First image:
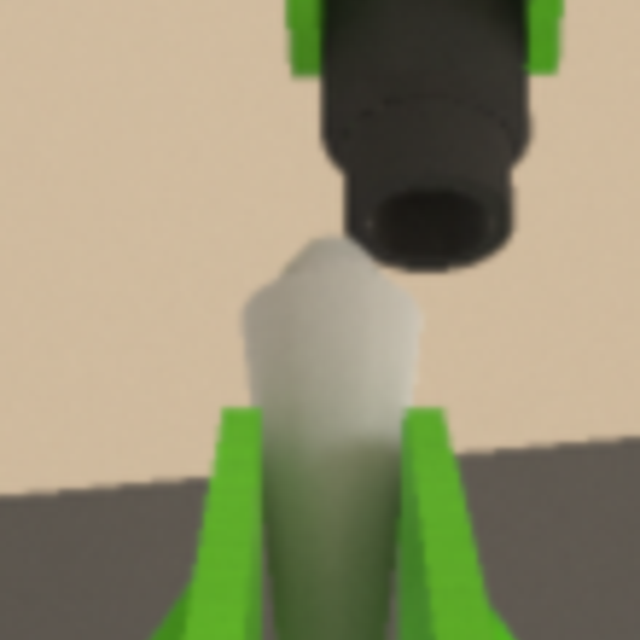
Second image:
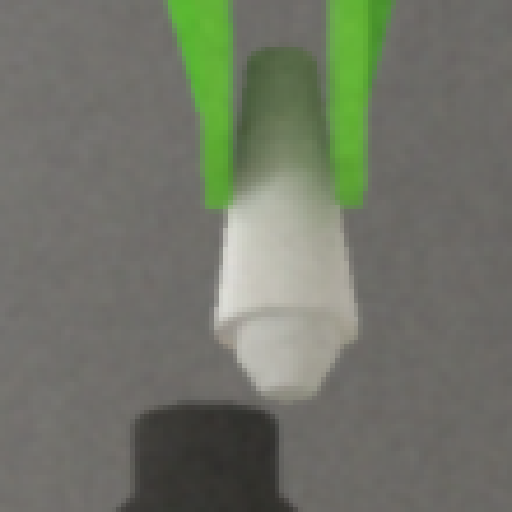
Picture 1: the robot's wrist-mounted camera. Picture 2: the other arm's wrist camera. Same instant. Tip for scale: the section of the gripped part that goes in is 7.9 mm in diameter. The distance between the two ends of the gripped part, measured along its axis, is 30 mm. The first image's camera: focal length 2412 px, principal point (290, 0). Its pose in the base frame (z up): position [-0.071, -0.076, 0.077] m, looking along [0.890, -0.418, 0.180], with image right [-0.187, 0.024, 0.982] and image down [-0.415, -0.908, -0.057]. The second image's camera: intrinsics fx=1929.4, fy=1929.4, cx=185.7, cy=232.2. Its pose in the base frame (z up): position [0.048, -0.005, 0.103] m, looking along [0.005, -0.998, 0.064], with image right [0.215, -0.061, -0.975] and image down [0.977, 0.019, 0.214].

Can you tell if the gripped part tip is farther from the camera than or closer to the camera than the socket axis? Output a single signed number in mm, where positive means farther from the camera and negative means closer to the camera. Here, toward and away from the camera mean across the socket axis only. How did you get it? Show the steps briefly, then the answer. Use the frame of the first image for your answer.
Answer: The first image: tip at (331, 253), socket at (429, 224)
The second image: tip at (288, 393), socket at (205, 424)
Let g be the gap along the axis, d the offset away from the first image's camera, and s the offset to the right in the first image
s ≈ -6.5 mm
In the first image it looks 1.7 mm out along the axis: 0.81 g + 0.58 d + 0.01 s = 1.7
In the second image it looks 2.4 mm out along the axis: 0.95 g - 0.3 d = 2.4
Solving: g = 2.4 mm, d = -0.3 mm
=> -0.3
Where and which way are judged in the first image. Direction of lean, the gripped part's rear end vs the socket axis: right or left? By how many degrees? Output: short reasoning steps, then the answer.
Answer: Tip at (331, 253)
20 mm back along its center line: (331, 527)
If it were straight, that would be at (331, 527)
The difference has a component of 0.0 px left
At about 16.59 px/mm, that's 0.0 / 16.59 = 0.0 mm
Its rear end leans asin(0.0 / 20) = 0° that way
=> 0 degrees
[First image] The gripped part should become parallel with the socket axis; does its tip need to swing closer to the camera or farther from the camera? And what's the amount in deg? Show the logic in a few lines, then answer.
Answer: If it were straight, the gripped part would be seen about 55° from end-on
It's seen about 55° from end-on
Its rear end leans 55 - 55 = 0°
=> 0 degrees
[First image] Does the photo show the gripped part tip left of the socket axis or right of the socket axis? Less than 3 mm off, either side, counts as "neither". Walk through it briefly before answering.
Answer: Tip at (331, 253), socket at (429, 224)
Gap along the axis ≈ 2.5 mm
Pushed straight in, it lands at (331, 223)
Its miss has a component of 98.1 px left
Scale that way ≈ 15.07 px/mm
Offset = 98.1 / 15.07 = 6.5 mm
=> Left
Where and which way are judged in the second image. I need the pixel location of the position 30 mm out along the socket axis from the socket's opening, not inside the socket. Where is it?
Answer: (204, 86)
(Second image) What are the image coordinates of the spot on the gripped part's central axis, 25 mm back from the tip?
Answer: (281, 111)
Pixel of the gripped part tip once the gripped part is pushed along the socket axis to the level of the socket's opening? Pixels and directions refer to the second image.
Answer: (288, 423)
